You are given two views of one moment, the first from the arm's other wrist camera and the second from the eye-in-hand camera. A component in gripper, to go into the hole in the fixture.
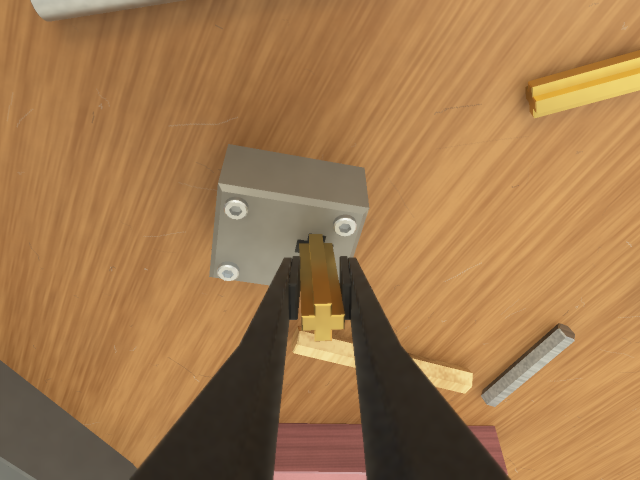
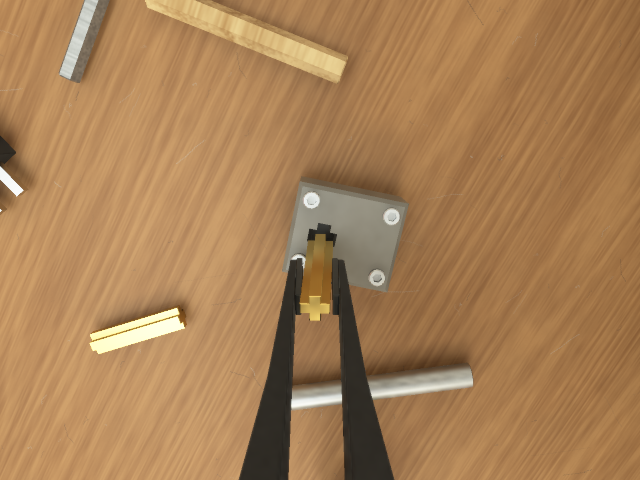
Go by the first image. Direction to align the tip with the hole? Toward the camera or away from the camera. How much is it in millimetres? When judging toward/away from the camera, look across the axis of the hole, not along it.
Away, 2.0 mm

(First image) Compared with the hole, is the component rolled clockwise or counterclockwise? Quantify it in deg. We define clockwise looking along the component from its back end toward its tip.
Counterclockwise, 11 degrees

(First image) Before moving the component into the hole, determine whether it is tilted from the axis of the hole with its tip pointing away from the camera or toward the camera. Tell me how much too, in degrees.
Away, 17 degrees

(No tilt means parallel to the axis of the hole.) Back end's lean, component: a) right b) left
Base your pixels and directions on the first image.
a

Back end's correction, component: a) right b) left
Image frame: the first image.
b

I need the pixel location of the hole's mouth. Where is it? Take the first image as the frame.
(314, 248)

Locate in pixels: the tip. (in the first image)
(315, 248)

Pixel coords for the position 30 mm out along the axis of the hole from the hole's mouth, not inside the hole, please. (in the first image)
(313, 331)

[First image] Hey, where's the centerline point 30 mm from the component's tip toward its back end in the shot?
(321, 303)

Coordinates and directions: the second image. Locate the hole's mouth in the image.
(321, 237)

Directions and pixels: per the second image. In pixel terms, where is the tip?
(320, 244)

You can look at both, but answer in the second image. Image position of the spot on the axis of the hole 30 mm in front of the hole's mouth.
(322, 257)

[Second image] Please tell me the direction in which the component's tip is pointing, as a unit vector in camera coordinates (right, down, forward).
[0.05, -0.49, 0.87]

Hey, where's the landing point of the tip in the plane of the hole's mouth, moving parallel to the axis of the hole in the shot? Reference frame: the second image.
(320, 243)

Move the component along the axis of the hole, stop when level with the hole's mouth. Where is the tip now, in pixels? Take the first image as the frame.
(315, 243)
